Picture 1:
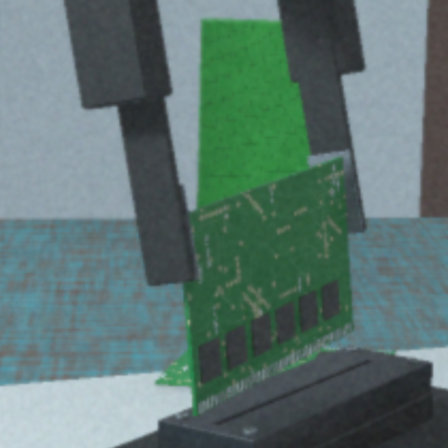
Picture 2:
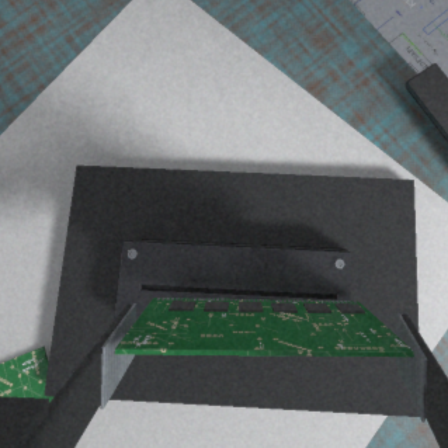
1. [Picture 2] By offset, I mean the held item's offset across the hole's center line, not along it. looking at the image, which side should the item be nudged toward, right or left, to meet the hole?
left

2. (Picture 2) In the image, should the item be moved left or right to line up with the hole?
Left

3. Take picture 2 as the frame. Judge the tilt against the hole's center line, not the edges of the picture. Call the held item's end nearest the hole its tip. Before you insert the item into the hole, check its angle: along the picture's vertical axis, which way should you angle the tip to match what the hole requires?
Down

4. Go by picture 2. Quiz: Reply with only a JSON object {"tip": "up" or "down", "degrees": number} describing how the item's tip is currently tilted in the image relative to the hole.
{"tip": "up", "degrees": 3}

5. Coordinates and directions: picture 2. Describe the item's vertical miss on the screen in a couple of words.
Too far down

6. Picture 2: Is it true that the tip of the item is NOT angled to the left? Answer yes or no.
no

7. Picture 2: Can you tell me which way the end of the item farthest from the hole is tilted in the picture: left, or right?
Right

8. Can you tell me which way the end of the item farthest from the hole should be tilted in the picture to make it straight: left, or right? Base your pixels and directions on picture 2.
Left
